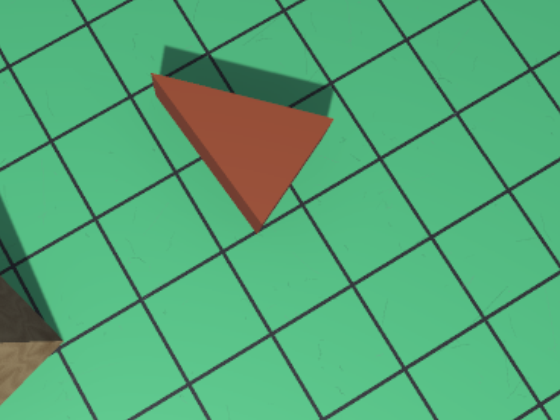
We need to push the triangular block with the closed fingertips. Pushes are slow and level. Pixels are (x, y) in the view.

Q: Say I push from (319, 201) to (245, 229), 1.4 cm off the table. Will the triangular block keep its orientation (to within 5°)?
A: No.

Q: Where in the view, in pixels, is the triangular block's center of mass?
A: (246, 146)

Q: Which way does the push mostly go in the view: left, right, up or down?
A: left
